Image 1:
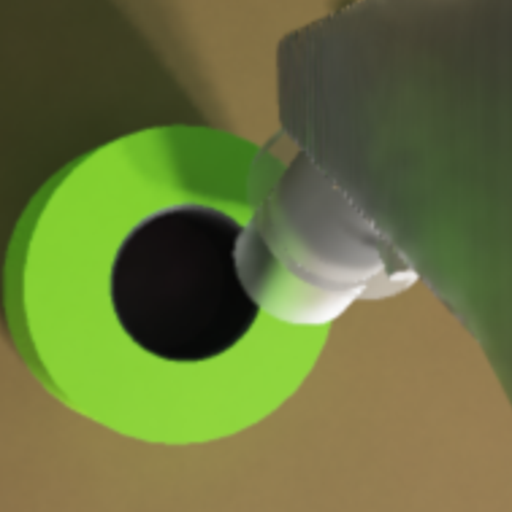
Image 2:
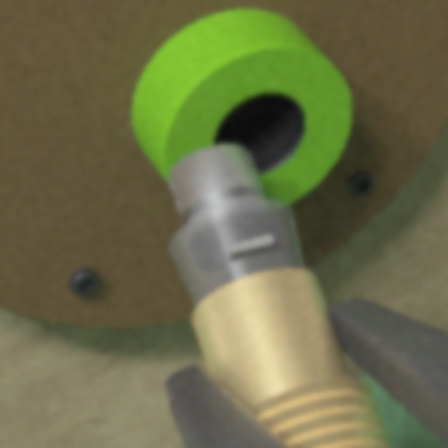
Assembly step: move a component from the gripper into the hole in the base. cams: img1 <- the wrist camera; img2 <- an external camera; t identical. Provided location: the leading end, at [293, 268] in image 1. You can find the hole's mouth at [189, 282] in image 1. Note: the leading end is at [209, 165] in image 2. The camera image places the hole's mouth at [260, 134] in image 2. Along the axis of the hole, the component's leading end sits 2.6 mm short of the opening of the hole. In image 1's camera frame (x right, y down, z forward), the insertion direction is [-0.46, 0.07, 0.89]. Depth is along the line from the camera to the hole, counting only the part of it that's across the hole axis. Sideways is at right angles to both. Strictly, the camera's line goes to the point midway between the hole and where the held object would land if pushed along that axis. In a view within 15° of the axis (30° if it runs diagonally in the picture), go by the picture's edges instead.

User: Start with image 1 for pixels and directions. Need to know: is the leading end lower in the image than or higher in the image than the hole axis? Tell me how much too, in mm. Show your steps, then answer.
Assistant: Leading end at [293, 268], hole at [189, 282]
Gap along the axis ≈ 2.6 mm
Pushed straight in, it lands at [282, 269]
Its miss has a component of 14.7 px up in the image
Scale that way ≈ 11.75 px/mm
Offset = 14.7 / 11.75 = 1.3 mm
=> higher, 1.3 mm
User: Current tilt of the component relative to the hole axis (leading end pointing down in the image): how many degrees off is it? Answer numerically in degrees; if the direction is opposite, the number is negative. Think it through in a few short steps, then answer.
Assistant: Leading end at [293, 268]
10 mm back along its center line: [342, 209]
If it were straight, that would be at [340, 268]
The difference has a component of 59.9 px up in the image
At about 12.77 px/mm, that's 59.9 / 12.77 = 4.7 mm
Its tail end leans asin(4.7 / 10) = 28° that way, so its leading end points down in the image
=> +28
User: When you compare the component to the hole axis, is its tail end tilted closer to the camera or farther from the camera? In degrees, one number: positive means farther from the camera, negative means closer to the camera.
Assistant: +4
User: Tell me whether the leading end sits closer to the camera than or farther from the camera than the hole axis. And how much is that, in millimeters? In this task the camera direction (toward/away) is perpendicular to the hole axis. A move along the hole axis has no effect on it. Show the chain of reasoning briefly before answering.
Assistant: Image 1: leading end at [293, 268], hole at [189, 282]
Image 2: leading end at [209, 165], hole at [260, 134]
Let g be the gap along the axis, d the offset away from image 1's camera, and s the offset downward in image 1
s ≈ -1.2 mm
In image 1 it looks 8.6 mm out along the axis: 0.28 g + 0.96 d + 0.02 s = 8.6
In image 2 it looks -0.9 mm out along the axis: 0.64 g - 0.41 d - 0.65 s = -0.9
Solving: g = 2.6 mm, d = 8.2 mm
=> farther, 8.2 mm
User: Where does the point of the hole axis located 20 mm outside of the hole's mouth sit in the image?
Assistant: [273, 285]
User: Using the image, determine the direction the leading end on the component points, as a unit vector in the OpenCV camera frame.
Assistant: [-0.46, 0.52, 0.71]
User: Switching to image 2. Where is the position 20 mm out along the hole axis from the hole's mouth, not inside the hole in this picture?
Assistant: [324, 210]
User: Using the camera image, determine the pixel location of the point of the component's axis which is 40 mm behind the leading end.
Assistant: [301, 435]
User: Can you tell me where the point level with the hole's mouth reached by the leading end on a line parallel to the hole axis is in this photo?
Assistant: [201, 155]
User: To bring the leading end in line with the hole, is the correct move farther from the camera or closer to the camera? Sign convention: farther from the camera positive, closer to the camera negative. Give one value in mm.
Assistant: +3.2
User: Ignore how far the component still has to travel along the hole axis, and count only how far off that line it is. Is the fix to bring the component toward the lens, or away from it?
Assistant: Away from the lens, 3.2 mm.
